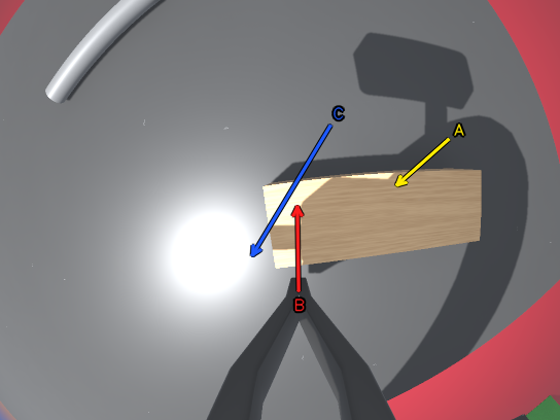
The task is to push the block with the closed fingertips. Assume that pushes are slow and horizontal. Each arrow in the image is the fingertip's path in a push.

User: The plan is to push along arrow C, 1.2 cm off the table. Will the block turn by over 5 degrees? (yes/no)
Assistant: yes
